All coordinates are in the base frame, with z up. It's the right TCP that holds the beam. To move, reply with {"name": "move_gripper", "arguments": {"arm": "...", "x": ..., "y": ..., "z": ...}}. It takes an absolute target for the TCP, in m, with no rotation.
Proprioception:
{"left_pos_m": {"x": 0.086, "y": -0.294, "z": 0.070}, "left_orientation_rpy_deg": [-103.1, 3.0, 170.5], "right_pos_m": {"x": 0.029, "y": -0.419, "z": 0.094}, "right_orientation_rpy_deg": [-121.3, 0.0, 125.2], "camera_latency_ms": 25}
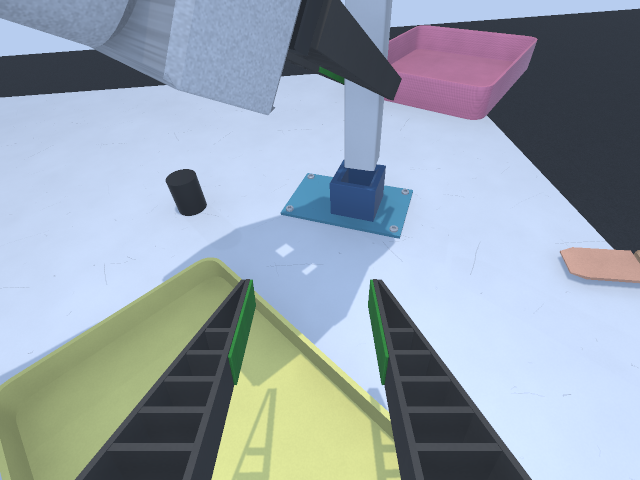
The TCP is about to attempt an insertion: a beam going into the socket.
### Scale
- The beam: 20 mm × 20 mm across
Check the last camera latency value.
25 ms
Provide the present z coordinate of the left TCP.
0.070
